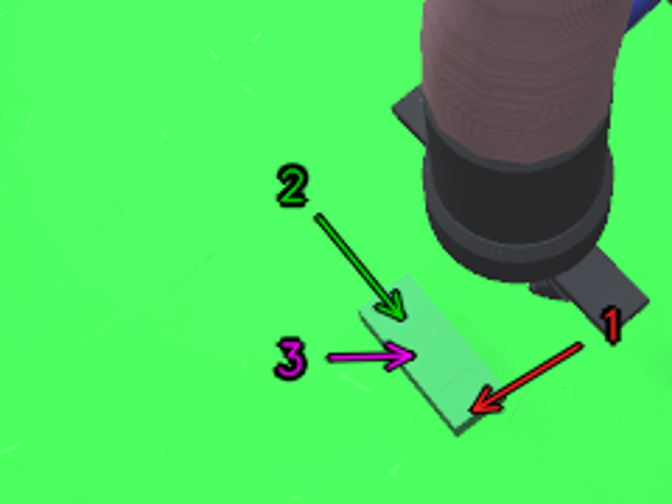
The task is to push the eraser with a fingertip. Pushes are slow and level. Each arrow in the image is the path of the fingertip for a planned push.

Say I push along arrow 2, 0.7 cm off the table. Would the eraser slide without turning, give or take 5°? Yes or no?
Yes
